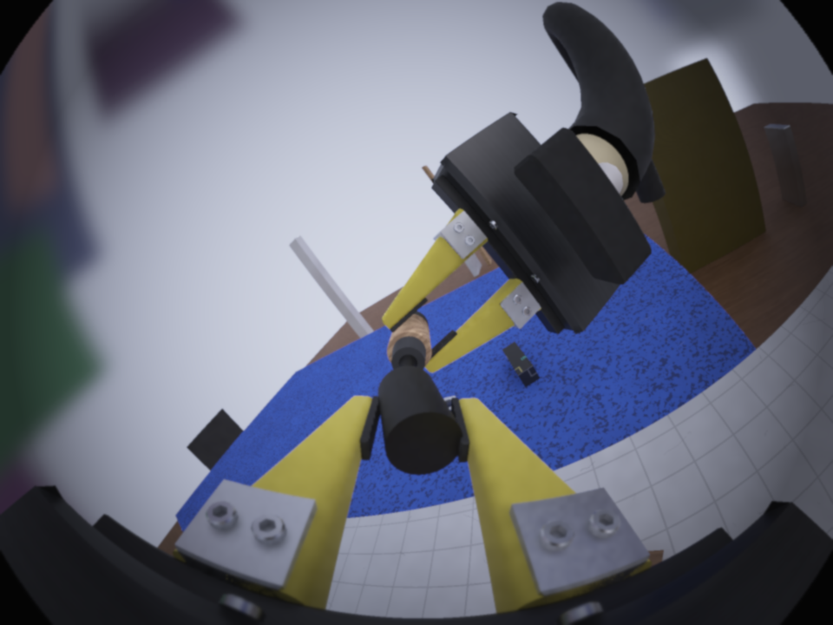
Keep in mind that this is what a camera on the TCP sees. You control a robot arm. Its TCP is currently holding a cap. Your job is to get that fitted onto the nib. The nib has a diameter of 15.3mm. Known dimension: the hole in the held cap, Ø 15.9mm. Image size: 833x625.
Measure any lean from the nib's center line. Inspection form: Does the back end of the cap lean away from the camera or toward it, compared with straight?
The back end leans 2° toward the camera.
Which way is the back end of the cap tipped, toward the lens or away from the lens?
Toward the lens
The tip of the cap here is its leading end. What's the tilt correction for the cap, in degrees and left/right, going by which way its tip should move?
10° right
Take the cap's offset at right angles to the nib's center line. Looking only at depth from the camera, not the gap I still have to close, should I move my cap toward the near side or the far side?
Toward the far side.
